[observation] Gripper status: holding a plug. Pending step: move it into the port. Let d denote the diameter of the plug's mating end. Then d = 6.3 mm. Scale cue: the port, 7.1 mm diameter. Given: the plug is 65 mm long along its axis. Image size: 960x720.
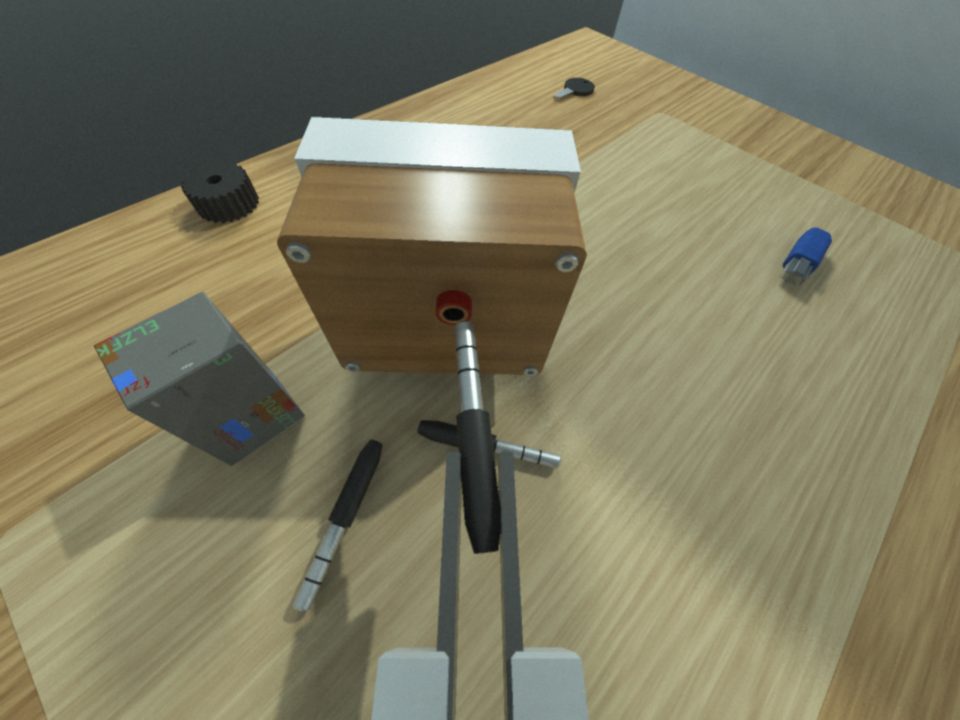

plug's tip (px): (463, 324)
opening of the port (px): (453, 314)
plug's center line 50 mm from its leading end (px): (479, 488)
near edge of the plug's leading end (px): (464, 320)
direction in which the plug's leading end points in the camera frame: [-0.10, -0.90, 0.42]
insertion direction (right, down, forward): [0.00, -0.86, 0.51]
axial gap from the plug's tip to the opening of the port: 4 mm
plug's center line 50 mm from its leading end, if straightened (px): (459, 485)
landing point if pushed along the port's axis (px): (463, 314)
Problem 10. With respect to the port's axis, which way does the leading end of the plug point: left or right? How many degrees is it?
left, 6°
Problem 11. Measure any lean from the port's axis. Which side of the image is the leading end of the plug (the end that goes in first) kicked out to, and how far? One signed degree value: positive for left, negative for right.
6°
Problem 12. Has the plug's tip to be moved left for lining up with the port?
yes
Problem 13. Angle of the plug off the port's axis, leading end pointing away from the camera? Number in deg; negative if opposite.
-6
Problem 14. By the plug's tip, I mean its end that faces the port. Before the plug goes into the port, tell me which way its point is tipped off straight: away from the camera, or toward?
Toward
